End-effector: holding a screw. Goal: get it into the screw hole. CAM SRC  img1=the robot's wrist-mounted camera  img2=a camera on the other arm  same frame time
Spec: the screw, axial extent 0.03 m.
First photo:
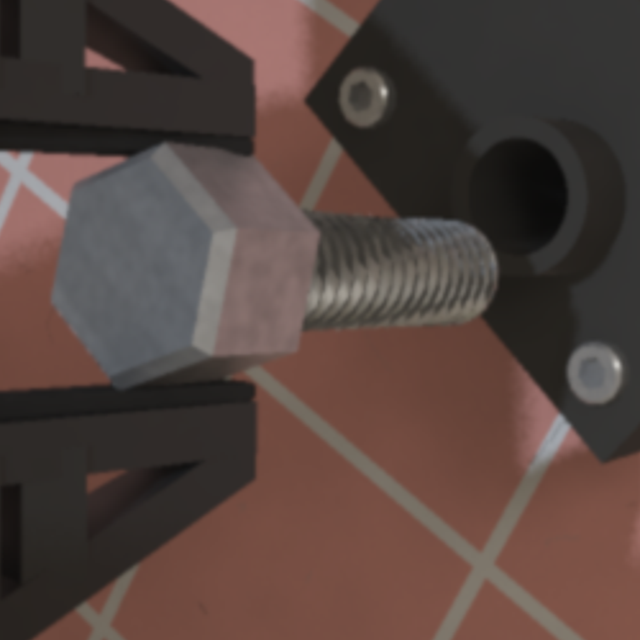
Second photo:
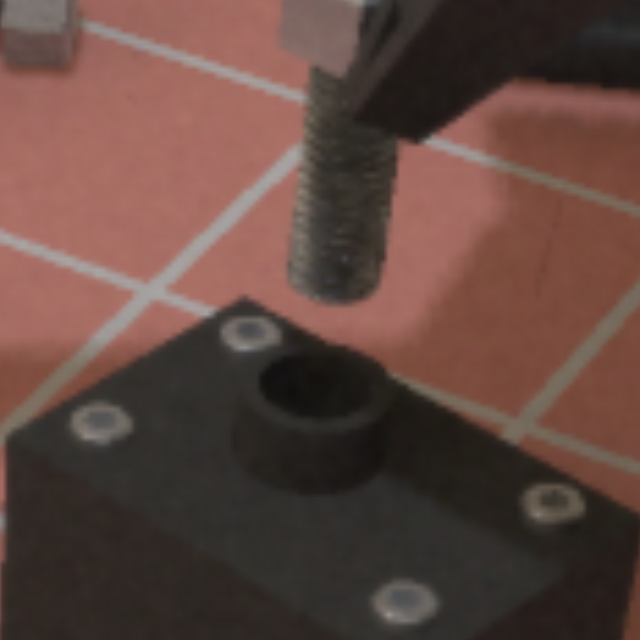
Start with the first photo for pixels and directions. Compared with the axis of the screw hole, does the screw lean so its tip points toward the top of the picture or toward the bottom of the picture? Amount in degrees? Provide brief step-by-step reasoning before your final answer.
Tip at [456, 273]
20 mm back along its center line: [261, 269]
If it were straight, that would be at [260, 286]
The difference has a component of 17.0 px toward the top of the picture
At about 16.0 px/mm, that's 17.0 / 16.0 = 1.1 mm
Its tail end leans asin(1.1 / 20) = 3° that way, so its tip points toward the bottom of the picture
Answer: 3° down
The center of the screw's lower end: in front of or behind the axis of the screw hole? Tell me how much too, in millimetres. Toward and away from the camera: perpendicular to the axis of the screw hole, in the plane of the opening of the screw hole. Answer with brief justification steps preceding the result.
The first photo: tip at [456, 273], screw hole at [517, 196]
The second photo: tip at [334, 278], screw hole at [316, 385]
Let g be the gap along the axis, d the offset away from the first photo's camera, and s the offset downward in the first photo
s ≈ 5.9 mm
In the first photo it looks 4.5 mm out along the axis: 0.56 g + 0.83 d - 0.04 s = 4.5
In the second photo it looks 8.5 mm out along the axis: 0.83 g + 0.09 d + 0.55 s = 8.5
Solving: g = 6.2 mm, d = 1.5 mm
Answer: 1.5 mm behind
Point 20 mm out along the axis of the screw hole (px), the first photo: [345, 193]
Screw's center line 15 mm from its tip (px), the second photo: [353, 118]
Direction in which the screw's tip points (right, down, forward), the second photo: [-0.02, 0.64, 0.76]
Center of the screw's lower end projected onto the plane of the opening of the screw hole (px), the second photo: [326, 344]
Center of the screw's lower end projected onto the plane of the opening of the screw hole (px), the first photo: [504, 270]
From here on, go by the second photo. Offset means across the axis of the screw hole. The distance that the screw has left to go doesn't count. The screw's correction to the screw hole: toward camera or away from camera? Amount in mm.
Toward camera, 6.0 mm.
